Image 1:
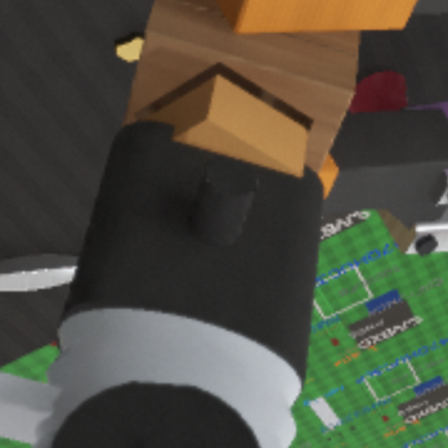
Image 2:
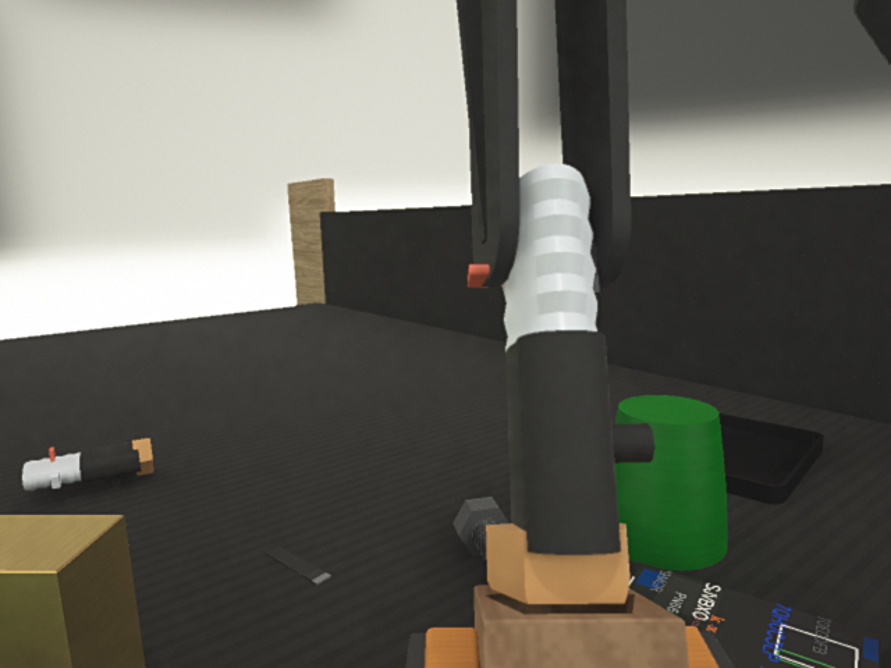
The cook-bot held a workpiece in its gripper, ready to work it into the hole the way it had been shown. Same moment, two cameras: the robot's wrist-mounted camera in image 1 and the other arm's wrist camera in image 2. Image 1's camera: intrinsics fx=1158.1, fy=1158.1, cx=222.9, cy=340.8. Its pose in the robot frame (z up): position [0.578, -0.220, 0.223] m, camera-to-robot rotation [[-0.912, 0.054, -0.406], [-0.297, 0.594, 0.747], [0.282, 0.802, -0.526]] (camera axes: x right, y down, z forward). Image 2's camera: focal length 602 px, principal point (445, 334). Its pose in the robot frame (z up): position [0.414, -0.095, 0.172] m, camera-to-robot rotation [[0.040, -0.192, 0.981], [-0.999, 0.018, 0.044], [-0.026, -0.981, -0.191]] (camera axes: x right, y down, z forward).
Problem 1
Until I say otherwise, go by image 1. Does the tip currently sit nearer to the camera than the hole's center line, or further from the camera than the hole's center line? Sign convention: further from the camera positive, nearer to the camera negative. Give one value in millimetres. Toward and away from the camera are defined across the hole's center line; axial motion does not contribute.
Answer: 0.0
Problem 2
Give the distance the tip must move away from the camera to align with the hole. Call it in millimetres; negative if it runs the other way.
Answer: 0.0
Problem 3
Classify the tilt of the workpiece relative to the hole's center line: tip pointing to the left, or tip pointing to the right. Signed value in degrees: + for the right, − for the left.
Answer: 0
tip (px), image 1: (223, 145)
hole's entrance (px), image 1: (224, 140)
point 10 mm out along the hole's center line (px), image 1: (215, 184)
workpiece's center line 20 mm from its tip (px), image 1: (204, 239)
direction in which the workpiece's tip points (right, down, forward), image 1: [0.13, -0.75, 0.64]
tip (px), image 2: (563, 591)
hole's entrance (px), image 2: (564, 599)
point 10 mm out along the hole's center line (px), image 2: (560, 537)
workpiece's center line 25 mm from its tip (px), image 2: (555, 442)
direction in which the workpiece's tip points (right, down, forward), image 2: [0.01, 0.97, -0.24]
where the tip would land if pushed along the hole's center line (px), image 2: (564, 599)
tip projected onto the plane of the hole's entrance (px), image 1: (224, 140)
